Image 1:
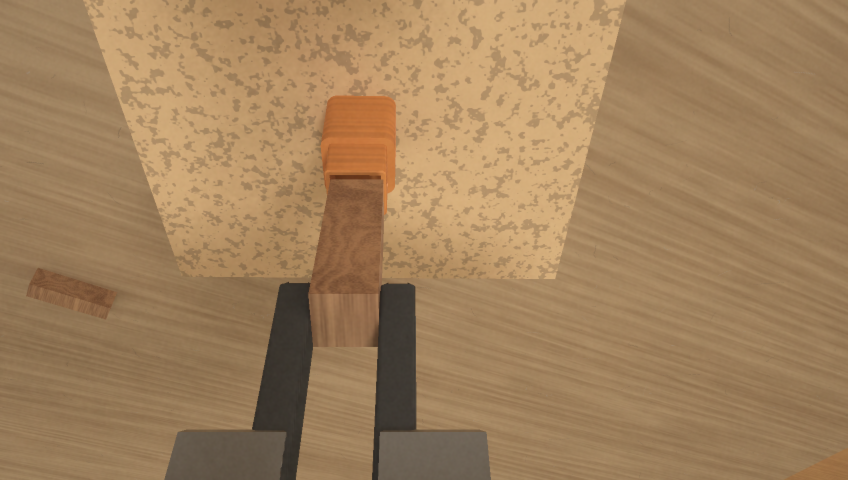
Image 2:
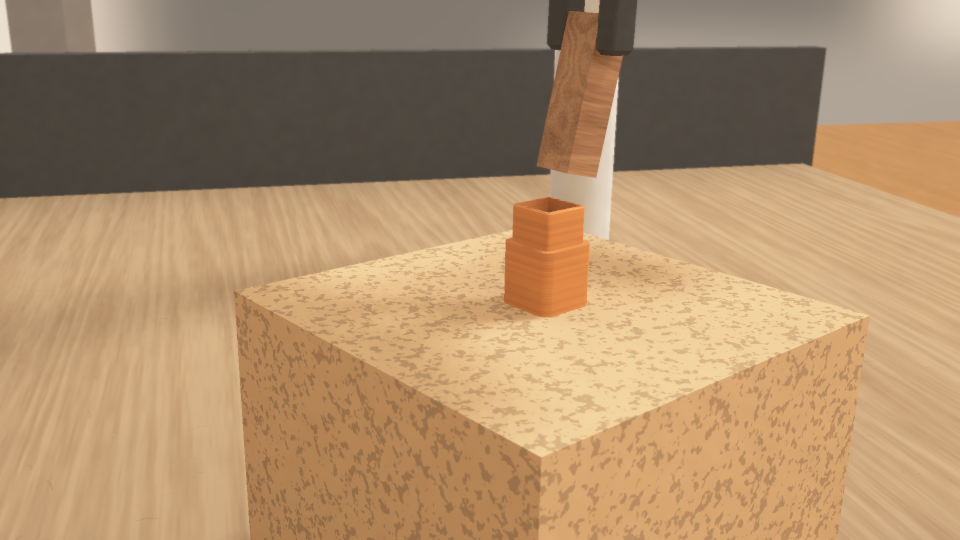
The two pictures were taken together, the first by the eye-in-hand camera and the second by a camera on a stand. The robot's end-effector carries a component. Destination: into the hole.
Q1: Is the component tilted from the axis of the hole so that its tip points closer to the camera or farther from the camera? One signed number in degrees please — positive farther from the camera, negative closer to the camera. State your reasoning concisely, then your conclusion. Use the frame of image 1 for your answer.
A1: If it were straight, the component would be seen about 43° from end-on
It's seen about 29° from end-on
Its back end leans 43 - 29 = 14° closer to the camera, so its tip points farther from the camera
=> 14
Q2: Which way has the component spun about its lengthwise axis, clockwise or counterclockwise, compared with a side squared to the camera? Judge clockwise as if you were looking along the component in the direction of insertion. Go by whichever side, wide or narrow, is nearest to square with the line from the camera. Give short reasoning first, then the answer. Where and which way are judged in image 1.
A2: Across its tip, its midline runs from [331, 202] to [383, 202]
Square to the camera, that would run from [331, 199] to [383, 205]
So it's rolled about 7° counterclockwise
=> counterclockwise
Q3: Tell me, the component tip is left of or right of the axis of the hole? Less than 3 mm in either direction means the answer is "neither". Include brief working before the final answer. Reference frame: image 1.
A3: Tip at [357, 202], hole at [356, 194]
Gap along the axis ≈ 9.2 mm
Pushed straight in, it lands at [359, 177]
Its miss has a component of 2.0 px right
Scale that way ≈ 3.95 px/mm
Offset = 2.0 / 3.95 = 0.5 mm
=> neither
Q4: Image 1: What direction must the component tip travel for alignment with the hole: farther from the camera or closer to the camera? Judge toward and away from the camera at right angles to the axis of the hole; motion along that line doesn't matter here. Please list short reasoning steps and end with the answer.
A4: Image 1: tip at [357, 202], hole at [356, 194]
Image 2: tip at [566, 171], hole at [548, 204]
Let g be the gap along the axis, d the offset away from image 1's camera, and s the offset to the right in image 1
s ≈ 0.5 mm
In image 1 it looks 2.0 mm out along the axis: 0.67 g + 0.74 d = 2.0
In image 2 it looks 9.7 mm out along the axis: 0.97 g - 0.15 d - 0.18 s = 9.7
Solving: g = 9.2 mm, d = -5.6 mm
=> farther
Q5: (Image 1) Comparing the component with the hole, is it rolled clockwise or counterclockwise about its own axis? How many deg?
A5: 0 deg
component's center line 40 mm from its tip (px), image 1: [346, 305]
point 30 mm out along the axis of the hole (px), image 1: [348, 283]
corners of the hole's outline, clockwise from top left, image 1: [329, 174], [381, 175], [382, 212], [333, 212]
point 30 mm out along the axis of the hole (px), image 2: [552, 101]
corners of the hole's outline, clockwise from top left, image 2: [517, 203], [549, 197], [580, 205], [548, 212]
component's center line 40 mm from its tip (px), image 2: [595, 33]
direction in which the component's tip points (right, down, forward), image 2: [-0.20, 0.97, 0.16]
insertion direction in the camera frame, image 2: [-0.02, 0.95, 0.30]
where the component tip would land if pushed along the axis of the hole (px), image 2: [565, 202]
